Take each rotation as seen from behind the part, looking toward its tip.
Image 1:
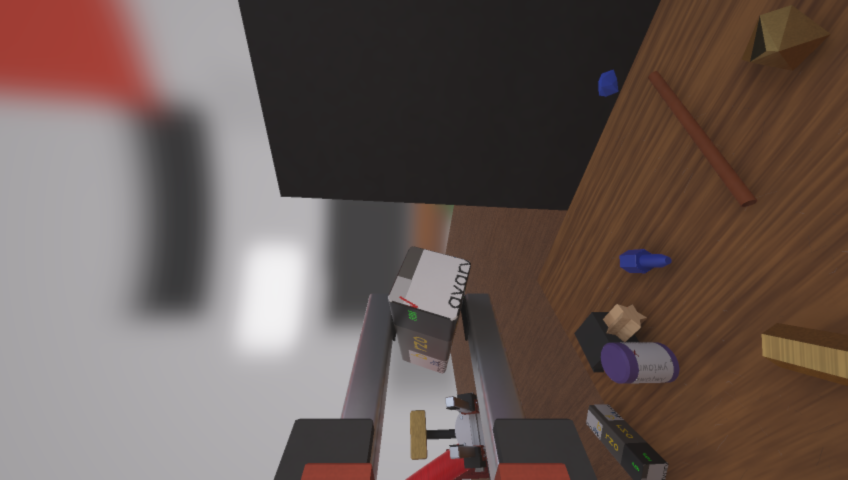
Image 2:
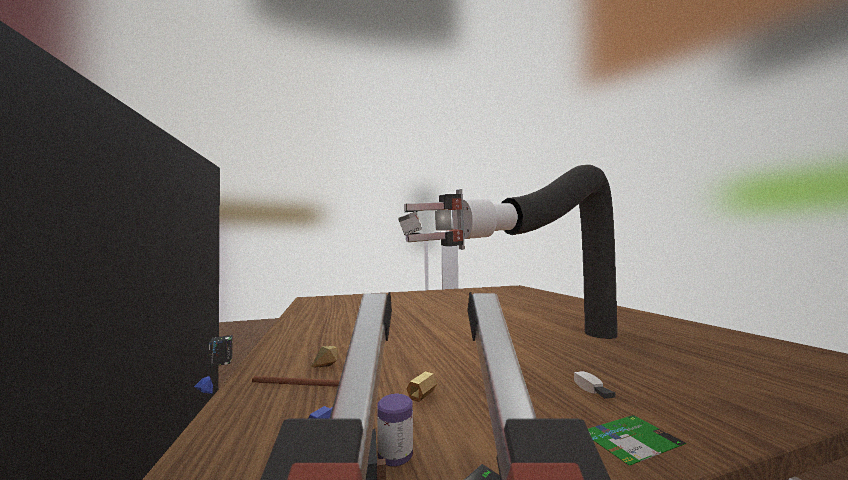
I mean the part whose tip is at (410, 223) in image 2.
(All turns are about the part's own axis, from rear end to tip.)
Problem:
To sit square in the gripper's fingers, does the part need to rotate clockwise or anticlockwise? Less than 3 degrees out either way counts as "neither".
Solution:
Anticlockwise

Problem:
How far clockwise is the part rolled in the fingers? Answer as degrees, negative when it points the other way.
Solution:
18
